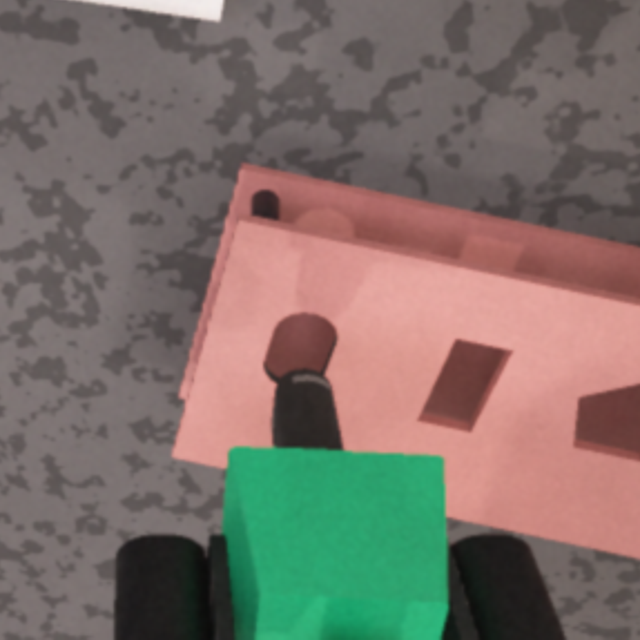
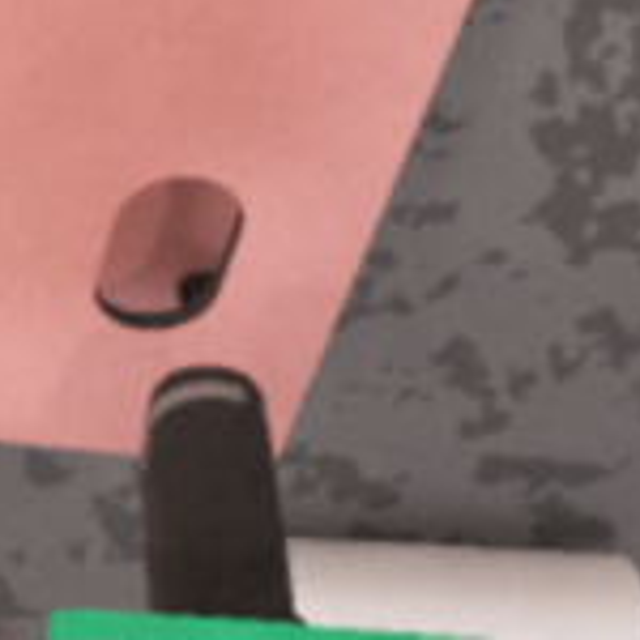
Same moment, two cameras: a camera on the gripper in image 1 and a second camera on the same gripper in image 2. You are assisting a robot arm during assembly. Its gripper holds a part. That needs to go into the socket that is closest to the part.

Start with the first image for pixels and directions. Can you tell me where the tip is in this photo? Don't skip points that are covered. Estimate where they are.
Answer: (300, 405)
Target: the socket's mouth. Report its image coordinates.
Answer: (299, 351)
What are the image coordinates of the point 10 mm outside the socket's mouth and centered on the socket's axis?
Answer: (301, 396)
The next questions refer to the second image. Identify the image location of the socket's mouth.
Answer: (168, 255)
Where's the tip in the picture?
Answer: (200, 428)
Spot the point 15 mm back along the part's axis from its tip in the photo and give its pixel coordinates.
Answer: (220, 624)
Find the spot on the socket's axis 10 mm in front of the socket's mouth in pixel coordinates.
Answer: (188, 356)
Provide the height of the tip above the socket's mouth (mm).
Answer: 14.3 mm
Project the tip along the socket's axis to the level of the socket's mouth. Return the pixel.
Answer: (170, 279)
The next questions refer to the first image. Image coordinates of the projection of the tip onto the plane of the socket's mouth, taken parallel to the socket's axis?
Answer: (298, 339)
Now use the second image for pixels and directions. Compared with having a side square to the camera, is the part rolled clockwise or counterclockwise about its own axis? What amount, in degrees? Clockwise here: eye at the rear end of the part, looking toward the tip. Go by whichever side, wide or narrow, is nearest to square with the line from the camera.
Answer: Clockwise, 10°
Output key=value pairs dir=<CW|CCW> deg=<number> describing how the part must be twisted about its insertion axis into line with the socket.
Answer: dir=CW deg=9
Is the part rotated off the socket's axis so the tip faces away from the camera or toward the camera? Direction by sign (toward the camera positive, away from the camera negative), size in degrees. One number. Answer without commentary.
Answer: 2
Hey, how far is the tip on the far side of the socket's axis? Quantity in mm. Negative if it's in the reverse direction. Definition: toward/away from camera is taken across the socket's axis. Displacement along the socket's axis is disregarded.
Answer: 2.8
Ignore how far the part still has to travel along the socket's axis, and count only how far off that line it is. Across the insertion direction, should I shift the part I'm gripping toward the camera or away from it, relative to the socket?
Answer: I should shift it toward the camera.
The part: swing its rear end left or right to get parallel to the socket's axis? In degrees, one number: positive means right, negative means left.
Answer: 5
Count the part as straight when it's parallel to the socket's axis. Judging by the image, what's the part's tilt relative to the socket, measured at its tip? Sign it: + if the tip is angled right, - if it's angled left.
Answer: 5°
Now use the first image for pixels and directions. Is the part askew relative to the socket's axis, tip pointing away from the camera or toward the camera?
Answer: Away
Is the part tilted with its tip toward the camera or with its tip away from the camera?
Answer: It's tilted 2° with its tip away from the camera.
